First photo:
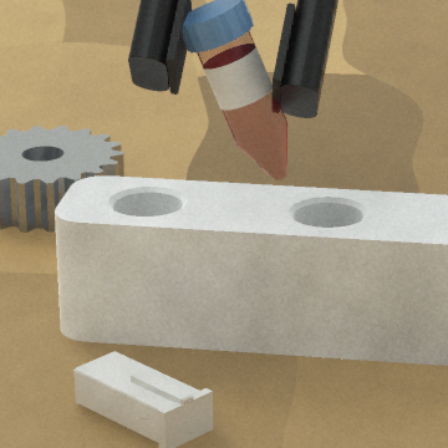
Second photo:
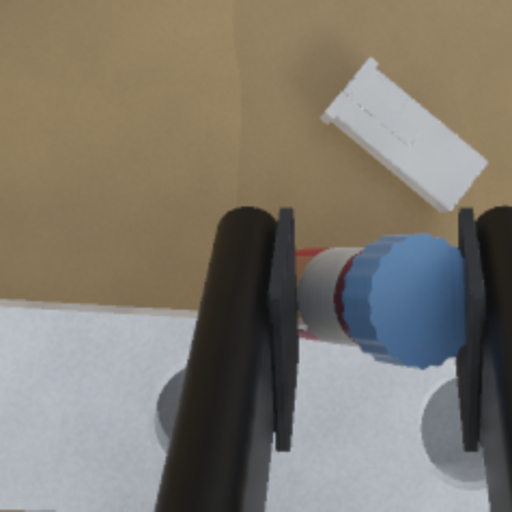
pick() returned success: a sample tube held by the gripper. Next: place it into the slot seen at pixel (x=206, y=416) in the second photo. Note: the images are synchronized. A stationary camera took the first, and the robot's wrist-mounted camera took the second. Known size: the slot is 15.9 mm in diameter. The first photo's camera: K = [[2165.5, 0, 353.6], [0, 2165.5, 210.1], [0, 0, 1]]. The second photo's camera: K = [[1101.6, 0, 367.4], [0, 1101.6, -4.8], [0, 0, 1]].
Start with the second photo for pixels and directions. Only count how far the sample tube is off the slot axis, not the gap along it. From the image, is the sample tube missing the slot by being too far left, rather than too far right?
No
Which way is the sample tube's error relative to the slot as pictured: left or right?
Right
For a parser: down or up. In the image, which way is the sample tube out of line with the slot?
up
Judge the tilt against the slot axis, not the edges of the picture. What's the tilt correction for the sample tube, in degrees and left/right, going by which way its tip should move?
21.7° right
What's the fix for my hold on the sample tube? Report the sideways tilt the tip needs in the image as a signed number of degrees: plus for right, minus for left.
21.7°
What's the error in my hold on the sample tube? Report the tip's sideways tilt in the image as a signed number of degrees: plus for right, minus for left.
-21.7°
